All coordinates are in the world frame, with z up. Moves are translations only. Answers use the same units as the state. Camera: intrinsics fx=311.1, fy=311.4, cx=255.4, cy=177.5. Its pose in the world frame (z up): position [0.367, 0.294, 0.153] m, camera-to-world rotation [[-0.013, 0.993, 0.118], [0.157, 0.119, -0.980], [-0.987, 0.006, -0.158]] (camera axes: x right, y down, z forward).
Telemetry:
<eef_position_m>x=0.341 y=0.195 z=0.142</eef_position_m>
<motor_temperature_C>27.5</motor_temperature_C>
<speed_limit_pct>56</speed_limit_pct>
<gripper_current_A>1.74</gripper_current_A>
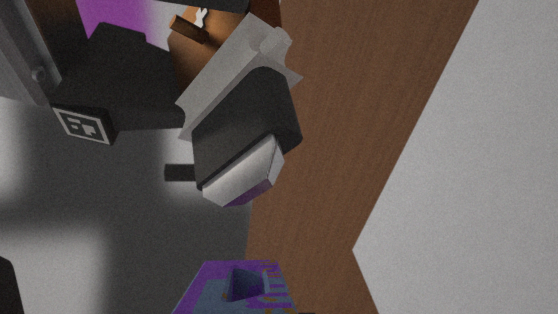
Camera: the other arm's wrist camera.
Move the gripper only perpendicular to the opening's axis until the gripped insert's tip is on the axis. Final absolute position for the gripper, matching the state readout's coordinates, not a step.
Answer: x=0.341 y=0.194 z=0.143
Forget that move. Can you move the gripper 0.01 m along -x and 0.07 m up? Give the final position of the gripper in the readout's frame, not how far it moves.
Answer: x=0.331 y=0.195 z=0.212
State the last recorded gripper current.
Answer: 1.74 A
